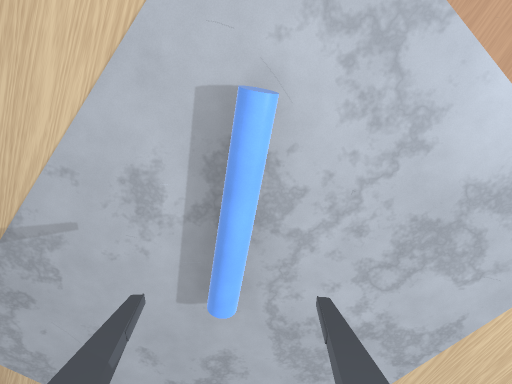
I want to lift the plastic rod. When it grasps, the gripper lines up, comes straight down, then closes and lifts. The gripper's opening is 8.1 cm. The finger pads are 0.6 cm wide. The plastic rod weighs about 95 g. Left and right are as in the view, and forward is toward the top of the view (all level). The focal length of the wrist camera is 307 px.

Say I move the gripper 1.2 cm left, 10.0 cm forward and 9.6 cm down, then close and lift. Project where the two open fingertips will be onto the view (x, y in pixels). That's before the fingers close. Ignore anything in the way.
(153, 63) and (282, 66)

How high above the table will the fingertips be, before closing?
1.4 cm

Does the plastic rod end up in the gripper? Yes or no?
No

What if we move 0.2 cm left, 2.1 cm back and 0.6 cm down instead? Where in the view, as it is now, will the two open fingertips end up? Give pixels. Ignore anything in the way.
(150, 321) and (306, 323)

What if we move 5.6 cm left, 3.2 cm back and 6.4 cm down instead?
(103, 267) and (217, 269)

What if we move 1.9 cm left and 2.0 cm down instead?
(121, 270) and (273, 273)
